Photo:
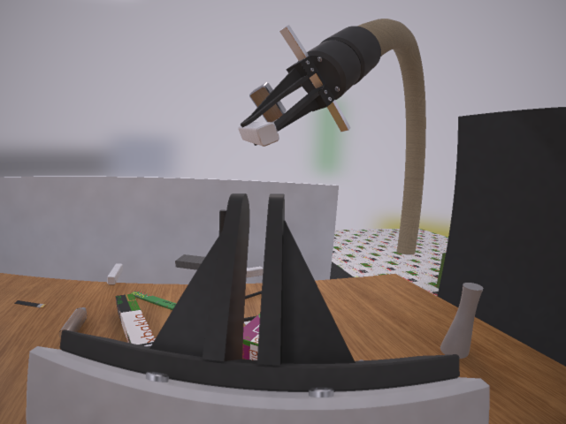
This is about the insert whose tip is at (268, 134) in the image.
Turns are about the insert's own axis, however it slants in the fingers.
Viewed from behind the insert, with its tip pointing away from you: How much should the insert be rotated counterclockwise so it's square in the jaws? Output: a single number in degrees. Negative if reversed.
-14
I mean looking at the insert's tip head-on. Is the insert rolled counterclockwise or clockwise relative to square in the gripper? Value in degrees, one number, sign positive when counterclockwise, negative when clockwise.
-14
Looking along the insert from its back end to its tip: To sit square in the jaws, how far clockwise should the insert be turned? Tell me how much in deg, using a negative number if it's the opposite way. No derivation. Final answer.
14
